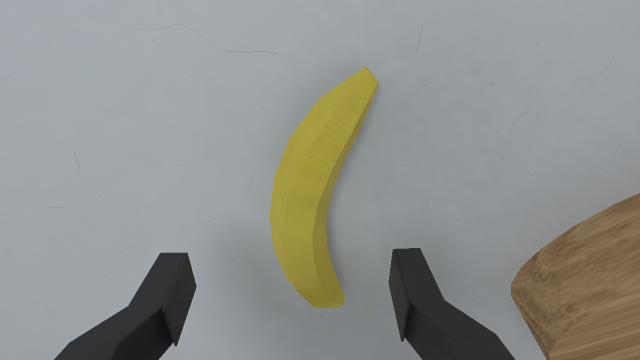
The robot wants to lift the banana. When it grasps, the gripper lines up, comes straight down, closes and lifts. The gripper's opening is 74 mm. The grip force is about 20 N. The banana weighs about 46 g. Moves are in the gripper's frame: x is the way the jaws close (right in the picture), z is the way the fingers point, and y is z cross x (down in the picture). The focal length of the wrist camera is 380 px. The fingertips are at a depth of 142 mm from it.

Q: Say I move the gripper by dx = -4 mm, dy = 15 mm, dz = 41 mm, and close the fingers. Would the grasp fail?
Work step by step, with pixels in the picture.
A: Open fingertips: (212, 230) and (363, 228)
Their height above the table: 8 mm
Way in: clear.
The fingers overlap it by 15 mm from their tips.
Width at the pads: 27 mm
Once gripped, the pads press on it head-on.
Weight: about 46 g
Center of mass: (311, 216), 14 mm horizontally from the middle of where it's gripped
The pads can hold that.
Answer: No.

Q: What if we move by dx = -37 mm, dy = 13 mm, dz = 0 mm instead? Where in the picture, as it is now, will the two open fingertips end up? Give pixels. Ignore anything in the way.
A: (103, 296) and (292, 292)

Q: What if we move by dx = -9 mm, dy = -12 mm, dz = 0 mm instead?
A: (162, 247) and (369, 243)

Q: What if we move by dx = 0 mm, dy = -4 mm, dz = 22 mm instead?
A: (204, 224) and (382, 221)
